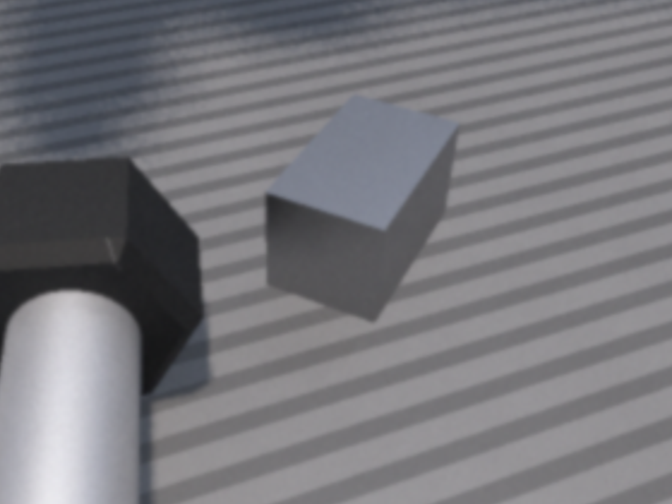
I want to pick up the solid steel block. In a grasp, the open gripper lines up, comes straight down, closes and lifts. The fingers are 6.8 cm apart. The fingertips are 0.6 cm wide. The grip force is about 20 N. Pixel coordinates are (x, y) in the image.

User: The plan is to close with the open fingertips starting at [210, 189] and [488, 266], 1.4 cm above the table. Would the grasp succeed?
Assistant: Yes.
